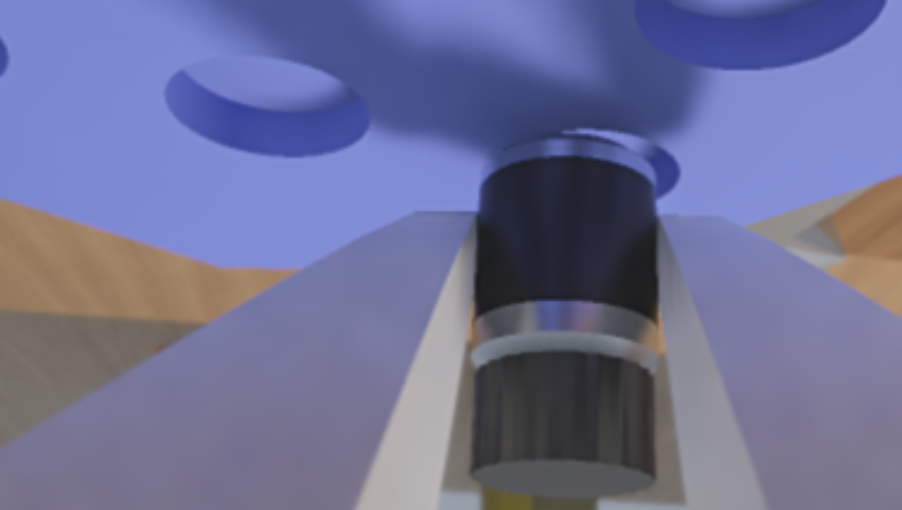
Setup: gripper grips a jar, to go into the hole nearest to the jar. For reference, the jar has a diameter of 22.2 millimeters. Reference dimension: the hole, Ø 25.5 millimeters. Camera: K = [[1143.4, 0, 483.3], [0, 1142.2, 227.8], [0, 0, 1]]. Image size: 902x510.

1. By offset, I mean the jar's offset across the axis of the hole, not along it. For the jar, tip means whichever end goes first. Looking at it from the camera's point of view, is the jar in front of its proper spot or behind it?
front
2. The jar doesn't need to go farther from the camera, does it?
Yes, it does.
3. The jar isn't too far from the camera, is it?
No, it isn't.
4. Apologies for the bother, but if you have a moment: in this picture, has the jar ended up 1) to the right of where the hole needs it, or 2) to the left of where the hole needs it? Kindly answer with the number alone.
2
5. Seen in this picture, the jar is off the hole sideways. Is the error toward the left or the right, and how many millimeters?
Toward the left, 2.4 mm
